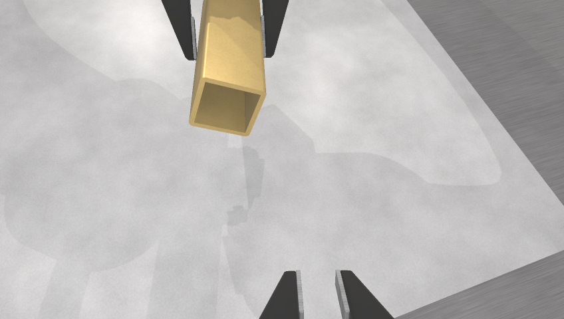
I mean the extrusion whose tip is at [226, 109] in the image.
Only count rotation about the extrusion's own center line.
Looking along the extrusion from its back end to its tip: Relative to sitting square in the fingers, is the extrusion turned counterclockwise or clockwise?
counterclockwise

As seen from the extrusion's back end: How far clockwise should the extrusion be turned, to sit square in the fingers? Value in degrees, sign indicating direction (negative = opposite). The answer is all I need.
17

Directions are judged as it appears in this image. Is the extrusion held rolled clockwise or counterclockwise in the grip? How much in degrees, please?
clockwise, 17°
